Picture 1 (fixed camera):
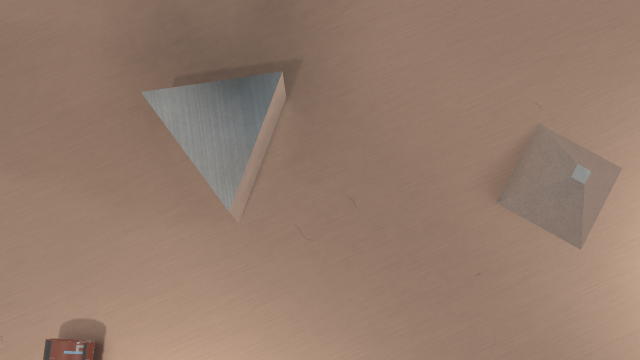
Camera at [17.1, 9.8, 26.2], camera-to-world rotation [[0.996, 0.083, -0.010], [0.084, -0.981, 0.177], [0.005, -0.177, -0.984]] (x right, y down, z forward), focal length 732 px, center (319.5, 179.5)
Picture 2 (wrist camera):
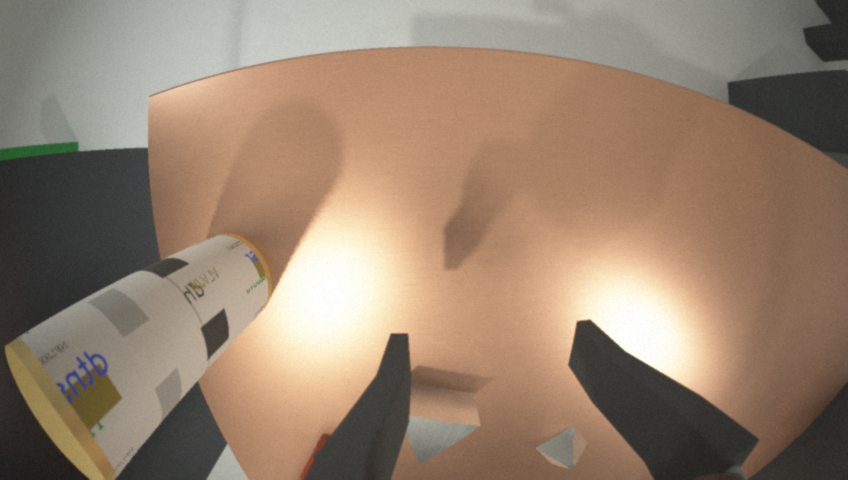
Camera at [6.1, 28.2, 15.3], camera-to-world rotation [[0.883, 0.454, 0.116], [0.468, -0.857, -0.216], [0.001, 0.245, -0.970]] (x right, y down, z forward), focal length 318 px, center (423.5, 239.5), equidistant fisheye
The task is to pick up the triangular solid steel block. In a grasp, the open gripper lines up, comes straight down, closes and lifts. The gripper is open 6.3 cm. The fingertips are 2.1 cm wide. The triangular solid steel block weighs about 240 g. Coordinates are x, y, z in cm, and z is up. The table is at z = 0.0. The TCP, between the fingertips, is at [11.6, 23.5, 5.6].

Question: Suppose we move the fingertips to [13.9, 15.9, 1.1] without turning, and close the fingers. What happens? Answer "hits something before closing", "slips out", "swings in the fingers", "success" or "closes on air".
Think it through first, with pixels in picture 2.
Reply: Open fingertips: [389, 416] and [492, 411]
Their height above the table: 1.1 cm
Way in: clear.
The fingers overlap it by 1.8 cm from their tips.
Width at the pads: 4.2 cm
Once gripped, the pads press on it about 5° from head-on.
Weight: about 240 g
Center of mass: [432, 419], 0.5 cm horizontally from the middle of where it's gripped
The pads can hold that.
Answer: success

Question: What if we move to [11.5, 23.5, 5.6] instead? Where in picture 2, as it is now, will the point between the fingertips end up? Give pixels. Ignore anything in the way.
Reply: [493, 352]

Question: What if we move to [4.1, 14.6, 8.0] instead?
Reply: [231, 449]
